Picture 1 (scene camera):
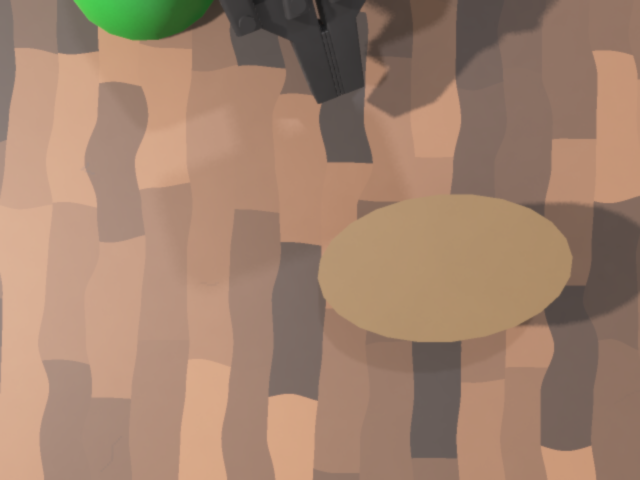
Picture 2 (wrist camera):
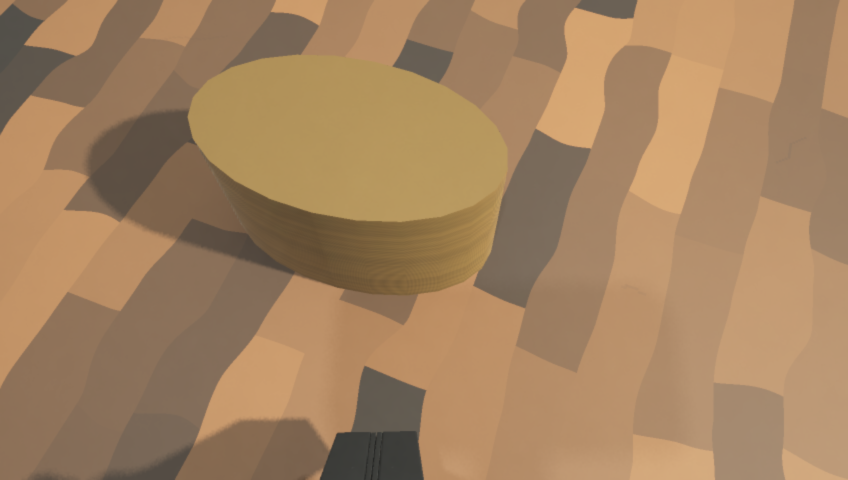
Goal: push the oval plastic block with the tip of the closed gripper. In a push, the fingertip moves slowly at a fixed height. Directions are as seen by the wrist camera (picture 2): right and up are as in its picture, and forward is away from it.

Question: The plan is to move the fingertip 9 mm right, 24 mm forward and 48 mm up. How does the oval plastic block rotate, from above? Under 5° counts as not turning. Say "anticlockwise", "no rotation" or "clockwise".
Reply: anticlockwise
